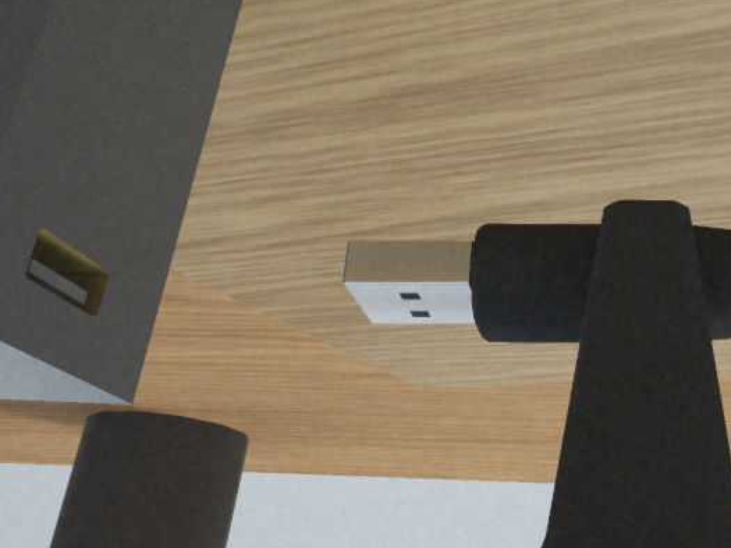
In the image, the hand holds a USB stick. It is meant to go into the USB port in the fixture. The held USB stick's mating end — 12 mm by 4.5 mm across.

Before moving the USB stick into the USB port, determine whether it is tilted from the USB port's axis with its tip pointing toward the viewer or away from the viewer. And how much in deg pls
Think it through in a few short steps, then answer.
Tip at [359, 283]
30 mm back along its center line: [663, 284]
If it were straight, that would be at [662, 292]
The difference has a component of 3.0 px away from the viewer
At about 0.93 px/mm, that's 3.0 / 0.93 = 3.2 mm
Its back end leans asin(3.2 / 30) = 6° that way, so its tip points toward the viewer
So: toward, 6°

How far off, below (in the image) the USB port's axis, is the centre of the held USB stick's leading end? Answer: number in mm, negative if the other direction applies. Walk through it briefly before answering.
Tip at [359, 283], USB port at [69, 274]
Gap along the axis ≈ 30.2 mm
Pushed straight in, it lands at [70, 274]
Its miss has a component of 0.1 px toward the top of the picture
Scale that way ≈ 9.95 px/mm
Offset = 0.1 / 9.95 = 0.0 mm
So: 0.0

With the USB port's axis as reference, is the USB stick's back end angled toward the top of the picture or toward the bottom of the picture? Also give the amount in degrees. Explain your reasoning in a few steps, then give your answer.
Tip at [359, 283]
30 mm back along its center line: [663, 284]
If it were straight, that would be at [662, 292]
The difference has a component of 8.1 px toward the top of the picture
At about 10.32 px/mm, that's 8.1 / 10.32 = 0.8 mm
Its back end leans asin(0.8 / 30) = 2° that way, so its tip points toward the bottom of the picture
So: up, 2°
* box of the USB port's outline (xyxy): [24, 226, 110, 318]
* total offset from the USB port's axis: 0.1 mm
